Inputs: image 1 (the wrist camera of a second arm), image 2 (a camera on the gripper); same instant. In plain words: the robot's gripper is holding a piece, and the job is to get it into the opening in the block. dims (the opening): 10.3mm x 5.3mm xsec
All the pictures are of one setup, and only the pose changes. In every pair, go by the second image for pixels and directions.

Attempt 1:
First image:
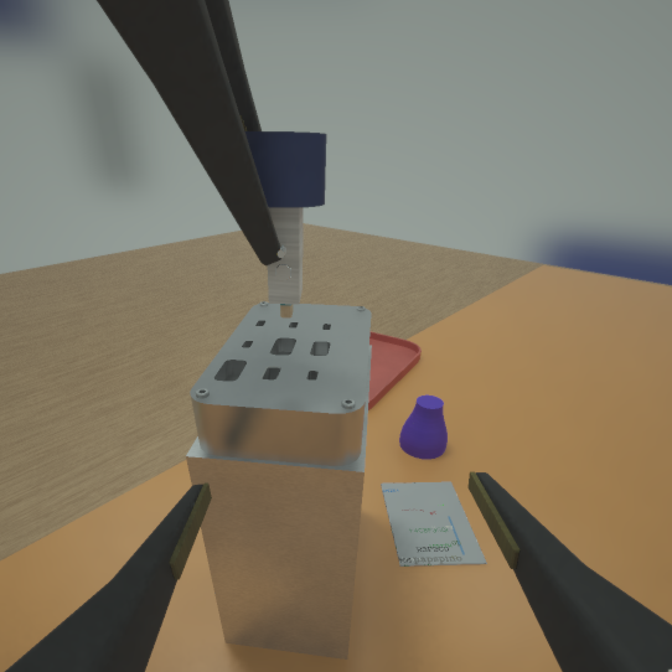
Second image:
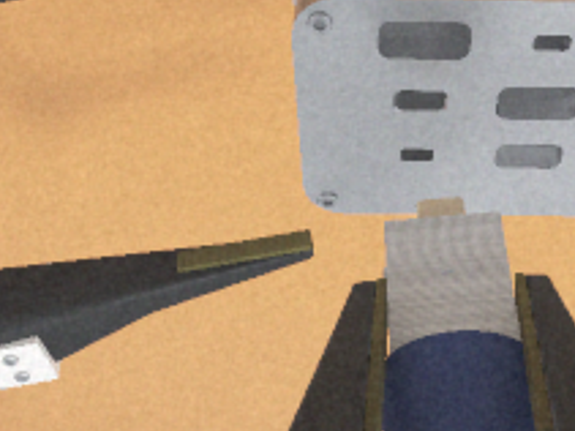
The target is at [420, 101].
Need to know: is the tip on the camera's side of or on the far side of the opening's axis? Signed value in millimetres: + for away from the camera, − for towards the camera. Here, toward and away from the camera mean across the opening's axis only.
6.4

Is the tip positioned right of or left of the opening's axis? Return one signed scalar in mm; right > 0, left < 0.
2.8

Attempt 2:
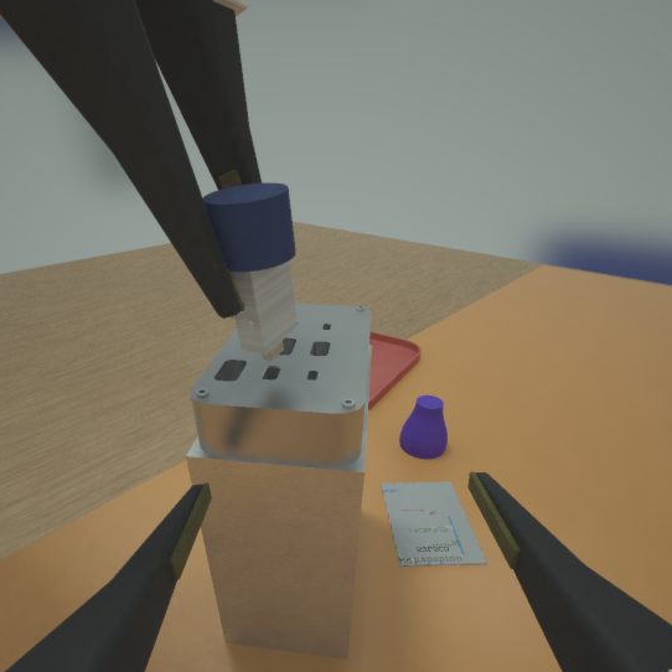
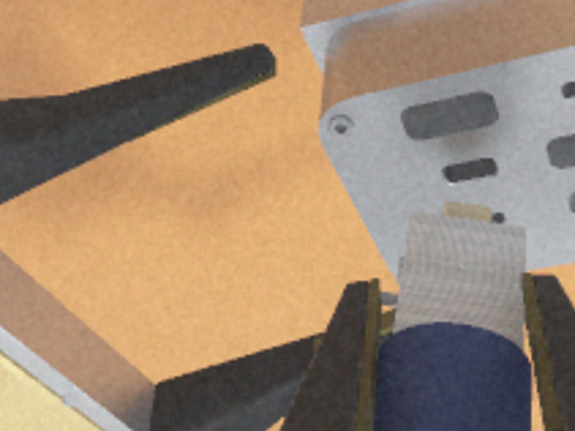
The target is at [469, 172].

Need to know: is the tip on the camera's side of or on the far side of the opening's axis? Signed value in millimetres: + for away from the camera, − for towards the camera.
1.8

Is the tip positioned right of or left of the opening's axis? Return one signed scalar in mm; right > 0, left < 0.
-1.0
